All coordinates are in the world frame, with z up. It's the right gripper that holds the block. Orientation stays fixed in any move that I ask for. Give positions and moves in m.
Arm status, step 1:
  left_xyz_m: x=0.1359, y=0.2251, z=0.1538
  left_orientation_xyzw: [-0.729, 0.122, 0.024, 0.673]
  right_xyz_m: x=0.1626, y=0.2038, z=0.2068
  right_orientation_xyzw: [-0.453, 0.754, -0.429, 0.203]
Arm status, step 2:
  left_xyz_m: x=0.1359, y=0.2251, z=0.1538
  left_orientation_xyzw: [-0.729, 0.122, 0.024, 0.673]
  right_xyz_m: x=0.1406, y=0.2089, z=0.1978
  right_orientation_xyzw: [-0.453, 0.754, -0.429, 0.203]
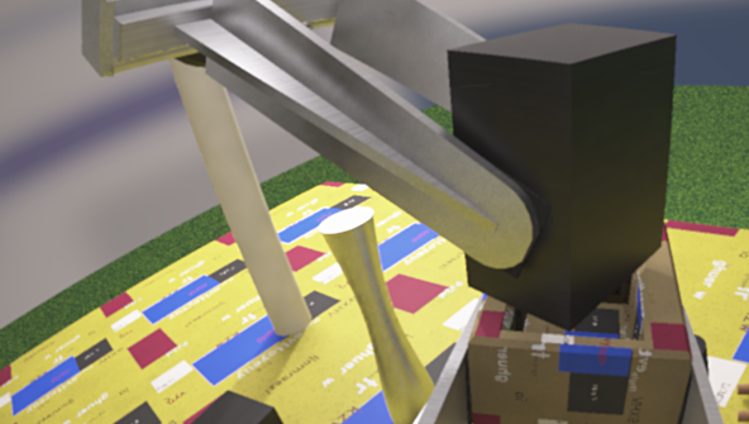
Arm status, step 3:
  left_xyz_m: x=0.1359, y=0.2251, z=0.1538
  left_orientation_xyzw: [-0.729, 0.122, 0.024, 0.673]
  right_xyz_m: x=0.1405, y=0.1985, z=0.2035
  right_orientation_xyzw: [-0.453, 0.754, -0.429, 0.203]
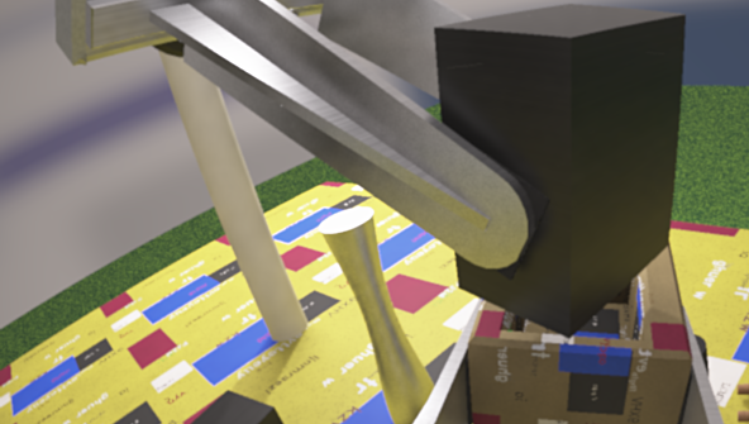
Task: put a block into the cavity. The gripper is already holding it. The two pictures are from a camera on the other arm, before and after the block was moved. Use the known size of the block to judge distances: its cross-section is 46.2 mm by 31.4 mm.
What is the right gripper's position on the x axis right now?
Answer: 0.1405 m

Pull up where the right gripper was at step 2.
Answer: x=0.1406, y=0.2089, z=0.1978

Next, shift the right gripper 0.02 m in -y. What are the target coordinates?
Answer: x=0.1405, y=0.1785, z=0.2035
